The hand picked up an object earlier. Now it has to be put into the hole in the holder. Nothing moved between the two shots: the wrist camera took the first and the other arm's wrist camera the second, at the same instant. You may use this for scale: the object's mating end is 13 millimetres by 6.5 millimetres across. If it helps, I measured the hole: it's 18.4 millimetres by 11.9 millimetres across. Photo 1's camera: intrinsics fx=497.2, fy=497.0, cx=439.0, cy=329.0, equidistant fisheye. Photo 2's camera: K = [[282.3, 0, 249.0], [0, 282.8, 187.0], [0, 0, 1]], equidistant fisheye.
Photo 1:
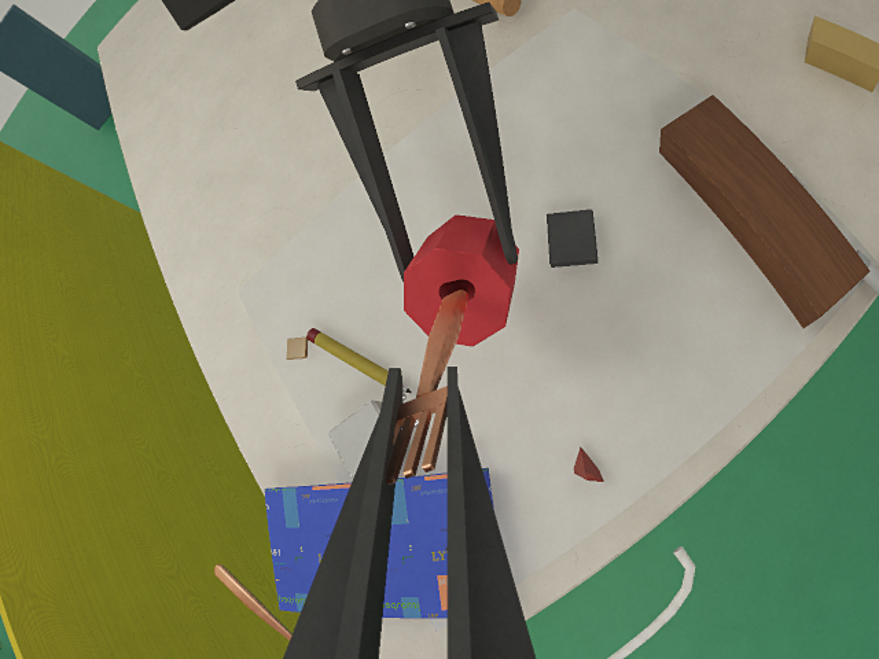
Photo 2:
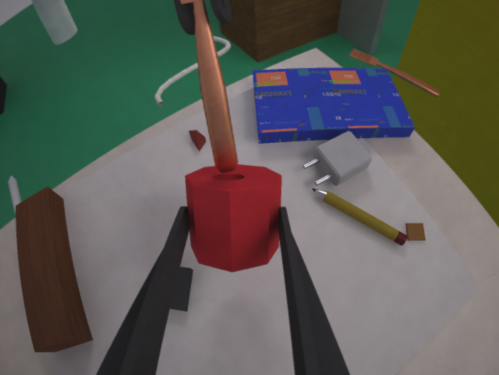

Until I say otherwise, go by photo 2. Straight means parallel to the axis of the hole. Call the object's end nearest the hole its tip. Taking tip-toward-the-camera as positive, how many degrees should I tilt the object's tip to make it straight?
7 degrees
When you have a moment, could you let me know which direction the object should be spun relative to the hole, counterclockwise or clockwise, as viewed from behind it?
Clockwise
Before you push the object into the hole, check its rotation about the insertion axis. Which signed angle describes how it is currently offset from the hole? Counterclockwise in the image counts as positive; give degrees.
+10°
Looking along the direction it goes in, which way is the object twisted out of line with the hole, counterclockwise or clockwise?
It's twisted 10° counterclockwise out of line.
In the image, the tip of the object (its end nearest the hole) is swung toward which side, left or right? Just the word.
right
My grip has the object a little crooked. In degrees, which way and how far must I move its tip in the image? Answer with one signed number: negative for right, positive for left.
9°
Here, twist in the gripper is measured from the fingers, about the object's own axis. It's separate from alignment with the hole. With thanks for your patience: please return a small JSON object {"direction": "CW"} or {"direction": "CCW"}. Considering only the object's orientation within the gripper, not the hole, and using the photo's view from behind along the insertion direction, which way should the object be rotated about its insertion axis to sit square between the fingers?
{"direction": "CW"}
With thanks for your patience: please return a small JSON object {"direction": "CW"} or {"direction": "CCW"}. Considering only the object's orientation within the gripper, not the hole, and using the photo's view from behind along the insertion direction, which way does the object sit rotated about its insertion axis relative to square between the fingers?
{"direction": "CCW"}
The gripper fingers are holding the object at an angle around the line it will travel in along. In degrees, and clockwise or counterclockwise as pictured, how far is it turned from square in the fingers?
27 degrees, counterclockwise
